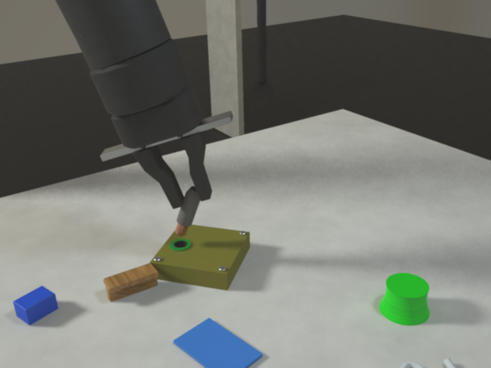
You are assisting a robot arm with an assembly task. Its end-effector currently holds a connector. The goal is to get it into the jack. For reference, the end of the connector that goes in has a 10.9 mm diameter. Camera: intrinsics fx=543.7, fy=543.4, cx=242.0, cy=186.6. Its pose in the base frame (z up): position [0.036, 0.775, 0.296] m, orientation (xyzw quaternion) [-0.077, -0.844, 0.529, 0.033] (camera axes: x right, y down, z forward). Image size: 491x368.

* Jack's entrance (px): (180, 244)
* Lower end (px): (180, 233)
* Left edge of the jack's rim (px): (174, 244)
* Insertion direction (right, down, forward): [0.03, 0.90, 0.44]
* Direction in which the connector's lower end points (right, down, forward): [-0.33, 0.84, 0.43]
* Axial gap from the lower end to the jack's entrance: 10.9 mm
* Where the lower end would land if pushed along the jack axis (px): (180, 243)
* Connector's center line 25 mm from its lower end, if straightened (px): (178, 210)
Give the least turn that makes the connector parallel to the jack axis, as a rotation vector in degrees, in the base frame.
[4, 20, 0]
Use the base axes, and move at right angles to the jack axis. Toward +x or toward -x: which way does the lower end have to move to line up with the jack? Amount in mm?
0.5 mm +x
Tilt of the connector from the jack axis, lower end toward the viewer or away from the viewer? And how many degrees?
4° away
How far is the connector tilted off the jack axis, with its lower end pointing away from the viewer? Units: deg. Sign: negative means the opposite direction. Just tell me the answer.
4
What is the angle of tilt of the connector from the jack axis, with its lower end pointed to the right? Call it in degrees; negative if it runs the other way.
-20
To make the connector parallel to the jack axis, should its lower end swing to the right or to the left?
Right
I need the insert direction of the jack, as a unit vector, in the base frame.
[0.00, 0.00, -1.00]
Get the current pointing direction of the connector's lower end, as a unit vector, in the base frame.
[0.35, -0.08, -0.93]
